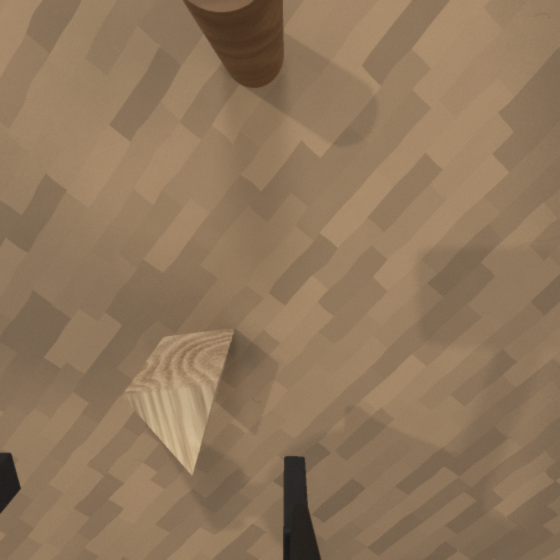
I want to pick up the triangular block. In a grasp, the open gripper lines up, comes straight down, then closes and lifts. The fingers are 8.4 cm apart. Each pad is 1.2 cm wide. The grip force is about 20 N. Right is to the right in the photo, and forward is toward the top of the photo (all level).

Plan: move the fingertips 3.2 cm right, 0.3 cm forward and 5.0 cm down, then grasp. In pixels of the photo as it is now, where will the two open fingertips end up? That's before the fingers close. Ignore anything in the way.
(166, 375) and (356, 377)

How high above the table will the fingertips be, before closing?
0.9 cm

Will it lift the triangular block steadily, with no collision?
Yes
